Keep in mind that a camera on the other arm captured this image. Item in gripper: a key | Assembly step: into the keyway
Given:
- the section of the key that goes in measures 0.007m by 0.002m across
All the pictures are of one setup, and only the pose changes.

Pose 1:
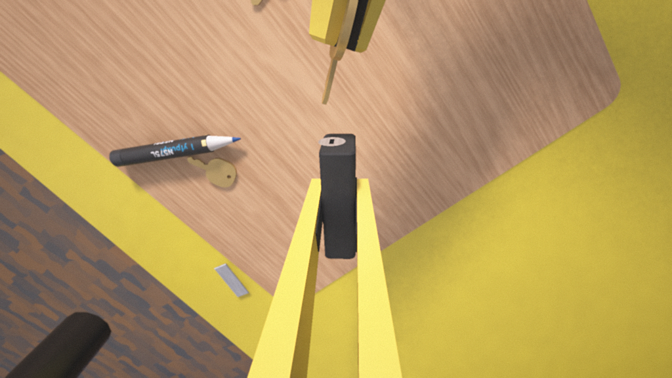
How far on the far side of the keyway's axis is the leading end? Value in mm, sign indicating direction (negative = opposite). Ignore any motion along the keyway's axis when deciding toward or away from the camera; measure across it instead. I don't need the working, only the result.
1.7
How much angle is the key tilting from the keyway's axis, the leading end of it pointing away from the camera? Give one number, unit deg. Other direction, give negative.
2
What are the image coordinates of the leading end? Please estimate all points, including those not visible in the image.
x=323, y=103
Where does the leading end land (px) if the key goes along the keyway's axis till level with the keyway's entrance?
x=325, y=140

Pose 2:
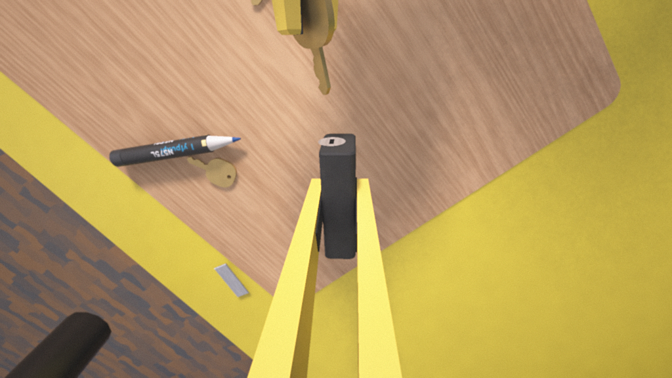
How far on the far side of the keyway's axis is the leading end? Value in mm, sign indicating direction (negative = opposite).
1.4
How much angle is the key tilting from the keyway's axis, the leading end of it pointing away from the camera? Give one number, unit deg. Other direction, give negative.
5
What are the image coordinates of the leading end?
x=325, y=94
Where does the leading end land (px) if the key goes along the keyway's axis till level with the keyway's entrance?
x=327, y=140

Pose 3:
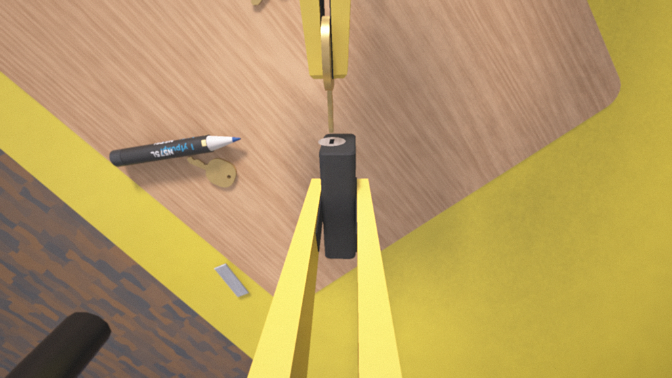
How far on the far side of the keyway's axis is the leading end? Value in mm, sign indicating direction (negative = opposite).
0.0
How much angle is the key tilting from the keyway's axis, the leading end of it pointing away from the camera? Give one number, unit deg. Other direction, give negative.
0
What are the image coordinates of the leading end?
x=331, y=132
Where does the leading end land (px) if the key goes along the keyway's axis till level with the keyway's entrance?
x=331, y=141

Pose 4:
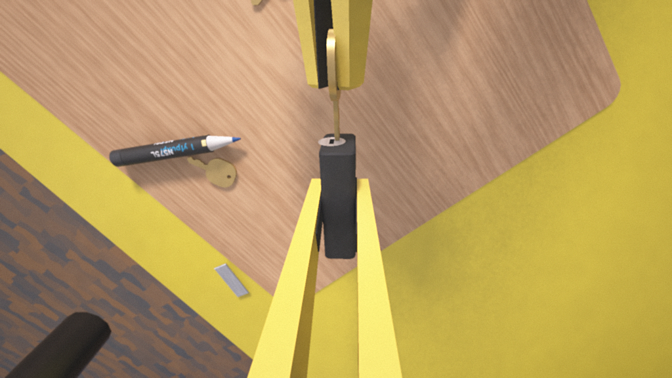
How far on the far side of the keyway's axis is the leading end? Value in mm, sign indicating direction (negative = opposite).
1.5
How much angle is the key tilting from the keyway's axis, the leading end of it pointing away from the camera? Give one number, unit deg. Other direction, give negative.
1
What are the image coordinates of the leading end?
x=337, y=140
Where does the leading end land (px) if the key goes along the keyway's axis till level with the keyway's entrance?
x=337, y=140

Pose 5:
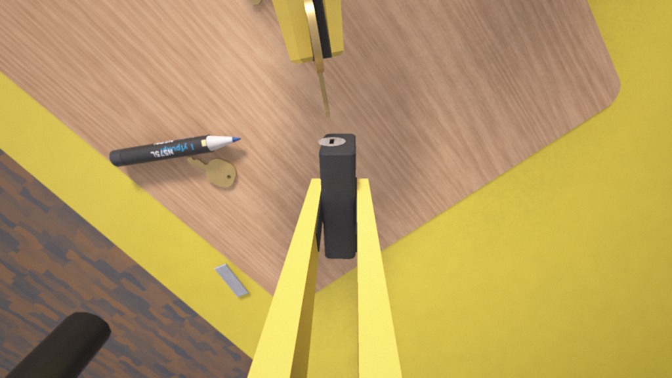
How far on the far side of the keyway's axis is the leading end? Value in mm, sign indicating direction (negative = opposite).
-1.1
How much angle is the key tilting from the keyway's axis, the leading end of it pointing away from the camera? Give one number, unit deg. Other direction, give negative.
-2
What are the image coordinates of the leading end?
x=328, y=117
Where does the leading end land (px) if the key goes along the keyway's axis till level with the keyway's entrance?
x=329, y=142

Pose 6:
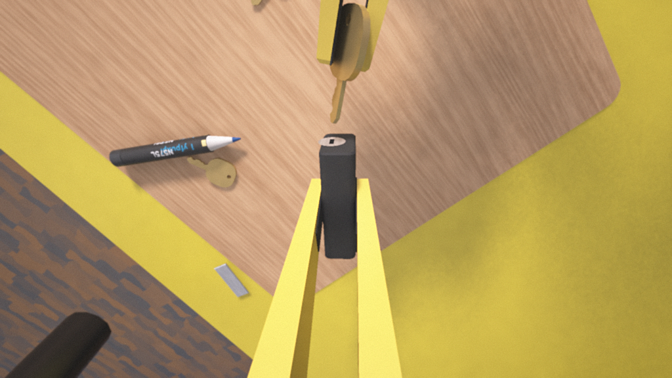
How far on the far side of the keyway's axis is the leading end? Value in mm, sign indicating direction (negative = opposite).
-1.4
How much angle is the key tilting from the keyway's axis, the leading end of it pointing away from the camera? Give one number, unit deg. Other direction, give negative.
1
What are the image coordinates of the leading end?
x=333, y=122
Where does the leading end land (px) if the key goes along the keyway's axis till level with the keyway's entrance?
x=334, y=142

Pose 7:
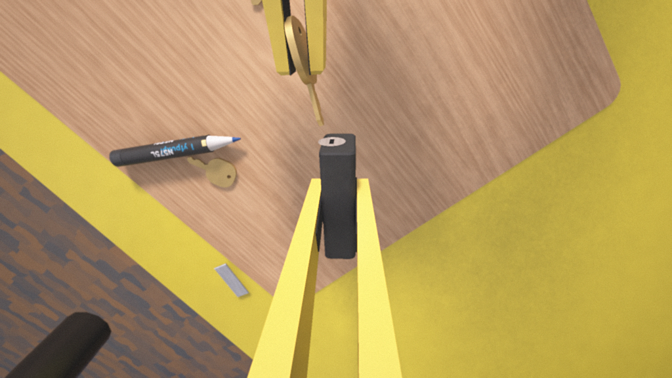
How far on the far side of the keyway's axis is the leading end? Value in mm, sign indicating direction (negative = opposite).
3.2
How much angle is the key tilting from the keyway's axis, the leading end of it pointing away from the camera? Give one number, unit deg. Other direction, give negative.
-12
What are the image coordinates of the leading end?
x=321, y=125
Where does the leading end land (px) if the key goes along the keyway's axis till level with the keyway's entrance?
x=322, y=139

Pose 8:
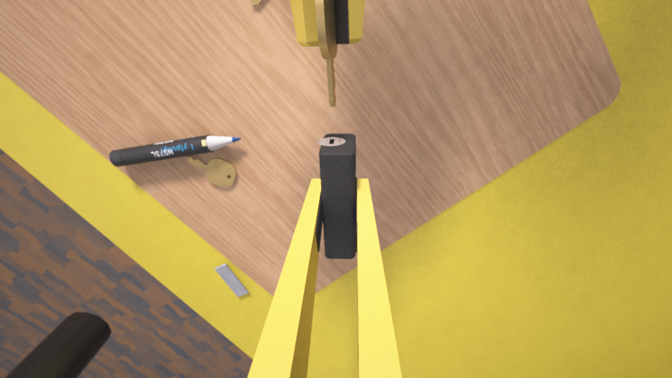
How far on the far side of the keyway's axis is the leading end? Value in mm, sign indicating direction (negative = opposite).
-3.7
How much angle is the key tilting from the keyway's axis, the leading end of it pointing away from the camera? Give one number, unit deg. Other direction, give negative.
0
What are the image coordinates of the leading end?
x=333, y=106
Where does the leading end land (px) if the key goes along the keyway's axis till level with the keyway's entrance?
x=334, y=143
